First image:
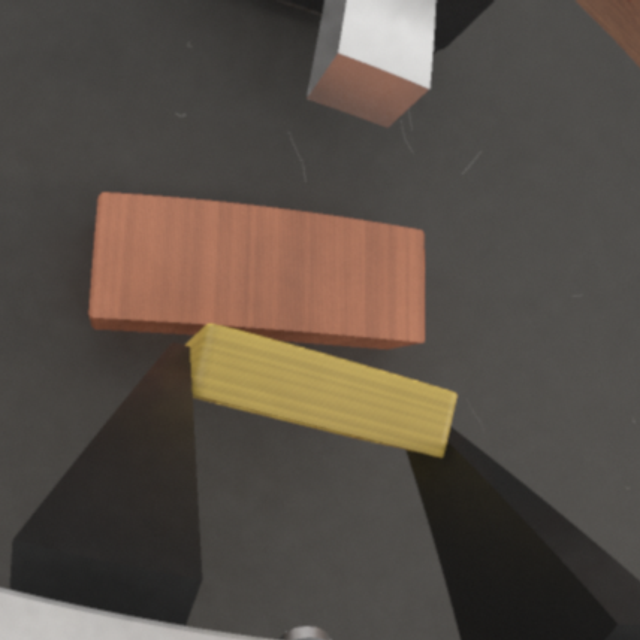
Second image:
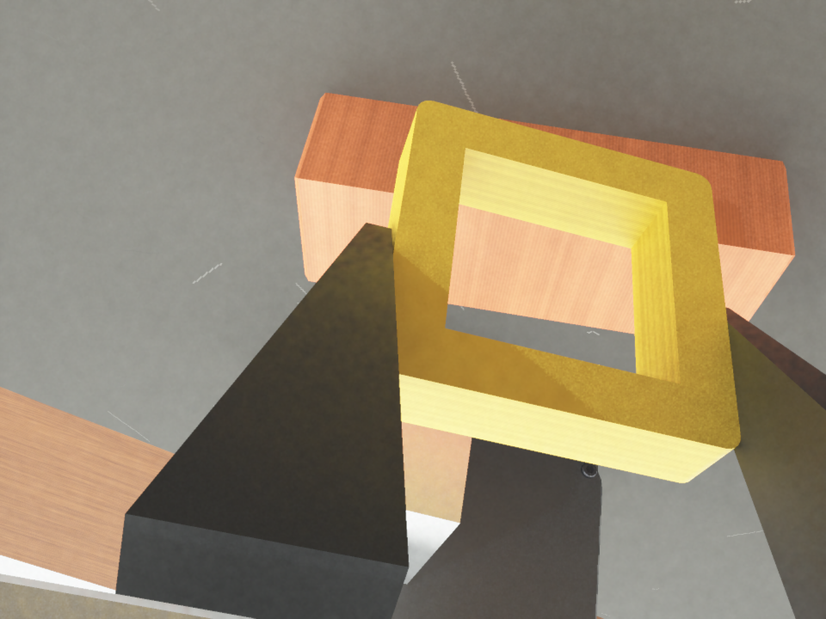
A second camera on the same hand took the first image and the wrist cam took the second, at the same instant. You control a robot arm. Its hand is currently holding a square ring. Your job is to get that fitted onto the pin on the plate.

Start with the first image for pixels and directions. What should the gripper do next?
Twist the square ring 2° clockwise, as seen from its rear end. Then guide it straight on.
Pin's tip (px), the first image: [365, 93]
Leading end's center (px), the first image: [305, 365]
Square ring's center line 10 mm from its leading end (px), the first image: [295, 407]
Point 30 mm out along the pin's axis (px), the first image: [350, 189]
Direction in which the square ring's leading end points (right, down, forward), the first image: [0.24, -0.97, 0.01]
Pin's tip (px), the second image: [416, 460]
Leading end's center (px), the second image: [535, 305]
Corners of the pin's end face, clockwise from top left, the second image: [375, 401], [473, 426], [459, 523], [354, 498]
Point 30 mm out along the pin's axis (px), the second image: [447, 409]
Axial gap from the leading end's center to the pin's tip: 76.5 mm
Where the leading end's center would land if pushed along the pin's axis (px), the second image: [429, 468]
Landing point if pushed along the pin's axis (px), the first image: [355, 86]
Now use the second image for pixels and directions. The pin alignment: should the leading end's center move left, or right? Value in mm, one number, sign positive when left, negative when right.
3.2
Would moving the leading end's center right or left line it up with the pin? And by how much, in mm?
Left, 3.2 mm
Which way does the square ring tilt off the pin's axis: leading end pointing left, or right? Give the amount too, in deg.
Left, 2°
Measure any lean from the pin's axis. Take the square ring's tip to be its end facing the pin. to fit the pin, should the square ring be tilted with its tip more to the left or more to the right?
right
